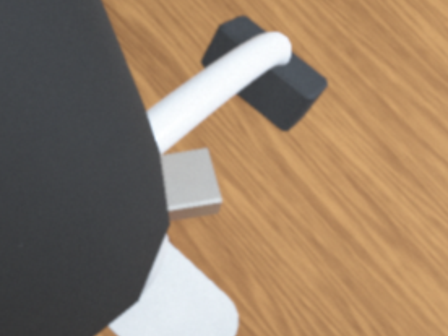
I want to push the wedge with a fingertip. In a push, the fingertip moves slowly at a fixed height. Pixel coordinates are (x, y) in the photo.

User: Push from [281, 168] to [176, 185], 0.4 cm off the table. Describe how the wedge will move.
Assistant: It slides, and turns counterclockwise by about 35° (seen from above).
